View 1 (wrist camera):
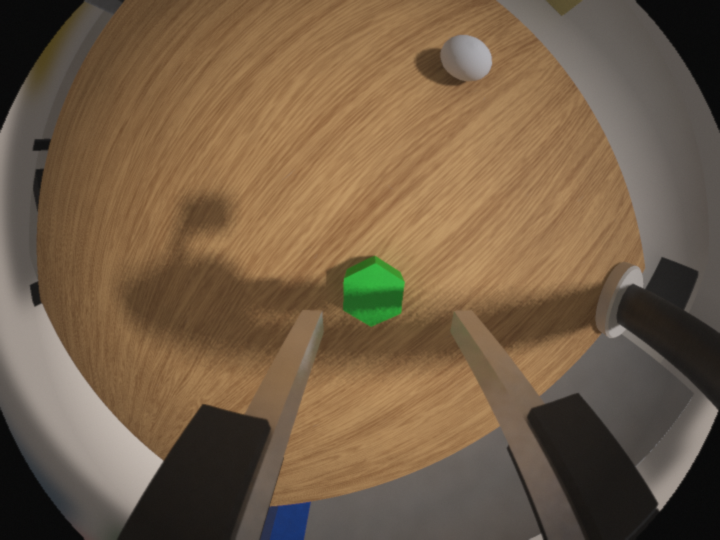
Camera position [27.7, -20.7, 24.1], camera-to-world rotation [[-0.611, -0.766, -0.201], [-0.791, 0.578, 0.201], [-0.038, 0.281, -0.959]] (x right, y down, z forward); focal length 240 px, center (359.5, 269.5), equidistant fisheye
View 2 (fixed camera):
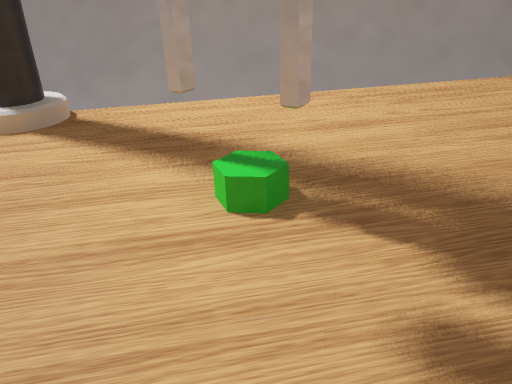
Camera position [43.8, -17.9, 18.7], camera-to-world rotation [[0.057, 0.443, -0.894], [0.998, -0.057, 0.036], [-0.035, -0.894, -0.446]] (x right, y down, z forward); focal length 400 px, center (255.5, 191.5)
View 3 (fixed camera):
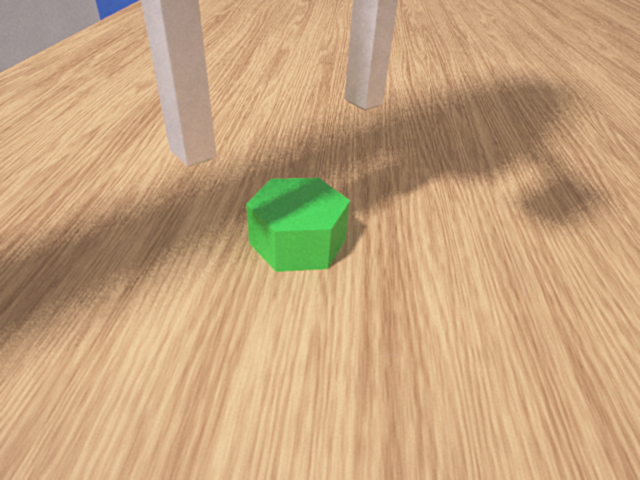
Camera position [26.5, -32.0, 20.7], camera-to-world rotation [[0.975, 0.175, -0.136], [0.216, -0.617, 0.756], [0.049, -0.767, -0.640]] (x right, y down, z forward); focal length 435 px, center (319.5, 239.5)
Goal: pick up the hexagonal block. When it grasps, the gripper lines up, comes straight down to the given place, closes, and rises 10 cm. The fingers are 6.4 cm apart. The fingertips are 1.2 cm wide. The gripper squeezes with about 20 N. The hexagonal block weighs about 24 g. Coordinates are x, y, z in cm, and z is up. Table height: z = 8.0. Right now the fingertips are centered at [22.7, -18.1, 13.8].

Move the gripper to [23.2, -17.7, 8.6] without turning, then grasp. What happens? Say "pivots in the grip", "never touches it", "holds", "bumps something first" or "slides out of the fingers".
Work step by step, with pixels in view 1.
Open fingertips: [327, 281] and [419, 282]
Their height above the table: 0.6 cm
Way in: clear.
The fingers overlap it by 1.6 cm from their tips.
Width at the pads: 3.8 cm
Once gripped, the pads press on it head-on.
Weight: about 24 g
Center of mass: [373, 290], 0.4 cm horizontally from the middle of where it's gripped
The pads can hold that.
Answer: holds
